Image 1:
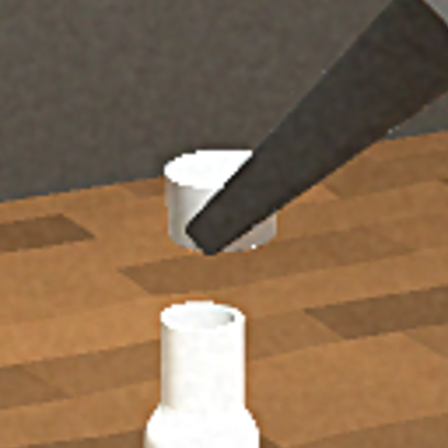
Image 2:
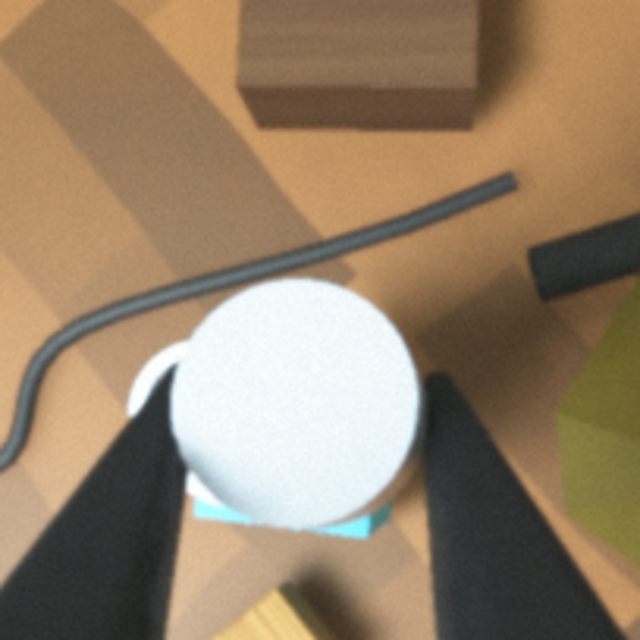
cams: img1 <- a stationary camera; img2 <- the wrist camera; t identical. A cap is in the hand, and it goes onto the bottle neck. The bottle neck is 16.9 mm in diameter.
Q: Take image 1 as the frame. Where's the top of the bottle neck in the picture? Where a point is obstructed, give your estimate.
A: [202, 316]
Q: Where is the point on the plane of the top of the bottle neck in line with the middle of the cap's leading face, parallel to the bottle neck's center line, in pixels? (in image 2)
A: [330, 425]
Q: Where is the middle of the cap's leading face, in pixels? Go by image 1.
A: [222, 233]
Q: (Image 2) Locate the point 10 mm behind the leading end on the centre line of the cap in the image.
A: [300, 407]
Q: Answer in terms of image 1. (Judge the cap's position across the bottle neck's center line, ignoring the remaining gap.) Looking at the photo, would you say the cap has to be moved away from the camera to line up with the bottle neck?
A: No
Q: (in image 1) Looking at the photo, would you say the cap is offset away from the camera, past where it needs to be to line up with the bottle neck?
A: Yes
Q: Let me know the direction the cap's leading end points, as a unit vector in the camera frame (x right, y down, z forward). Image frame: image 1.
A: [0.09, 0.96, 0.25]
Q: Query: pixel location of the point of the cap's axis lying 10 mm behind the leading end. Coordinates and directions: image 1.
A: [220, 188]
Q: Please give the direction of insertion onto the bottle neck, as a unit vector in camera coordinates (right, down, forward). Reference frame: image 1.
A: [0.03, 0.98, 0.21]
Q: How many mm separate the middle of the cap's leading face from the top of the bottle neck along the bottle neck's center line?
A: 13.1 mm
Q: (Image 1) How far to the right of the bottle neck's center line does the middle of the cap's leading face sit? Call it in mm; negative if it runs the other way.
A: 4.1
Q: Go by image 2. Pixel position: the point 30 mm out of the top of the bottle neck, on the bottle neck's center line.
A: [130, 392]
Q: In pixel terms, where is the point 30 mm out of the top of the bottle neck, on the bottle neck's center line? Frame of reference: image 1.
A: [202, 177]
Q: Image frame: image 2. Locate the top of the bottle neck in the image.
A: [200, 412]
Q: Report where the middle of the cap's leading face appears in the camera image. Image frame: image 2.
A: [317, 418]
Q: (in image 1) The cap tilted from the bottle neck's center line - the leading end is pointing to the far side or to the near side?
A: Far side
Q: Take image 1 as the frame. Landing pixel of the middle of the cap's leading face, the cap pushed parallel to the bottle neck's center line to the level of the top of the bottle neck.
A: [222, 292]
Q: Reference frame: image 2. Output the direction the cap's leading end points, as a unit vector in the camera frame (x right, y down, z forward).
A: [0.18, 0.13, 0.98]
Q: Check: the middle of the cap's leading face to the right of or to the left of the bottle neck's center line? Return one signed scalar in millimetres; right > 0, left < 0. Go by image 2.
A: 15.0
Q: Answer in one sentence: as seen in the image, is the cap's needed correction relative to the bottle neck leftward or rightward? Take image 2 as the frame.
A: Its needed correction is leftward.
